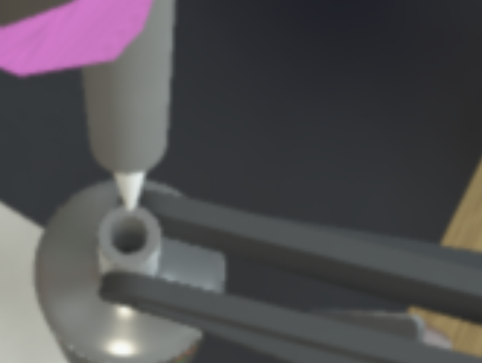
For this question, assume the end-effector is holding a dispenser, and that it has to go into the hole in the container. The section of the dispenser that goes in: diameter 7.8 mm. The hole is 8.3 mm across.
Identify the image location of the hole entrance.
(128, 235)
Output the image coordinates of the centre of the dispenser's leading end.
(130, 206)
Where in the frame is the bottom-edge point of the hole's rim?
(128, 254)
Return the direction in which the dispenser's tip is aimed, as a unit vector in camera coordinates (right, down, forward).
[0.03, 0.29, 0.96]
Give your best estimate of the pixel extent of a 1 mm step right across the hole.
4.8
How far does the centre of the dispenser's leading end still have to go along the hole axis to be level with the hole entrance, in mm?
Hard to tell when looking along the axis: about 5 to 28 mm. A look from the side would help.
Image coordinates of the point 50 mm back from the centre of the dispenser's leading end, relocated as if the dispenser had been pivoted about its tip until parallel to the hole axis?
(130, 114)
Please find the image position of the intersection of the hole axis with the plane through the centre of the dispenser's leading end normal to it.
(128, 205)
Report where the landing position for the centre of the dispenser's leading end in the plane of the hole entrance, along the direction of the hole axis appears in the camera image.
(130, 235)
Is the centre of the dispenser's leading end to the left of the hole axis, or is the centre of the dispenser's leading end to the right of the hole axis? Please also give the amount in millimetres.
right, 0.3 mm
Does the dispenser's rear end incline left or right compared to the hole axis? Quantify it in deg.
left, 1°
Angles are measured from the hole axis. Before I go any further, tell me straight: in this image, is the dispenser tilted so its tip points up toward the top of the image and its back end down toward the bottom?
No
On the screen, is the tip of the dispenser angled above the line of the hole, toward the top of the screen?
No
